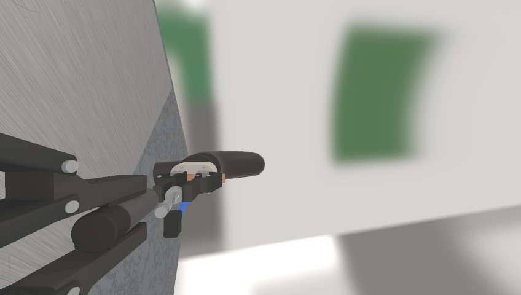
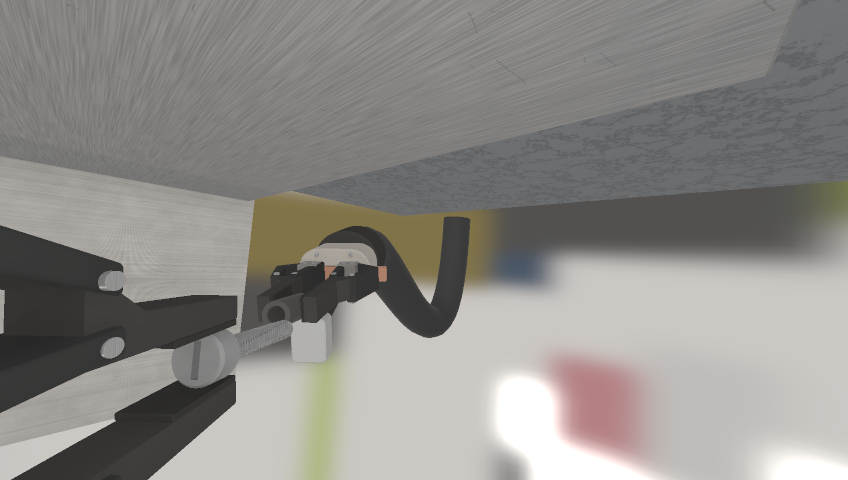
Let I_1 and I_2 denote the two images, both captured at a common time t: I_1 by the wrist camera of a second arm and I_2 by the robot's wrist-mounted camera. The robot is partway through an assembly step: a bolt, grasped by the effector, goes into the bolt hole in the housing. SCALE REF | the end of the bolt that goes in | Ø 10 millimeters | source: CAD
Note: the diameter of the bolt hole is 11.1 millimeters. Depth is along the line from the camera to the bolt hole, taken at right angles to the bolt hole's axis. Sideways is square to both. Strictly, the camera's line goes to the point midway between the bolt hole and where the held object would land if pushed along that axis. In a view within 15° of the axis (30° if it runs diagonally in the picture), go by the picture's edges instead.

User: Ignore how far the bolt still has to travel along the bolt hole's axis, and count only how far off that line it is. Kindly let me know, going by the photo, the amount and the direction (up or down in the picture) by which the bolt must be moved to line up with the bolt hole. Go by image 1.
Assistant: Up, 18.1 mm
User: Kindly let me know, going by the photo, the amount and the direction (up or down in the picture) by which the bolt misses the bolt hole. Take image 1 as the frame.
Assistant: Down, 18.1 mm
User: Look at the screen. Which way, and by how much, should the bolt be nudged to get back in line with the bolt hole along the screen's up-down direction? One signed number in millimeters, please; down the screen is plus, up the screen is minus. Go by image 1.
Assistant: -18.1 mm
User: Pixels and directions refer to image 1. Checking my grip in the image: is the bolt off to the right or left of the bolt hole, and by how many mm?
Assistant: Right, 2.2 mm
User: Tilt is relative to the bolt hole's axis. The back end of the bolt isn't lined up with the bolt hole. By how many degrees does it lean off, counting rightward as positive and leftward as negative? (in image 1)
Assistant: -4°
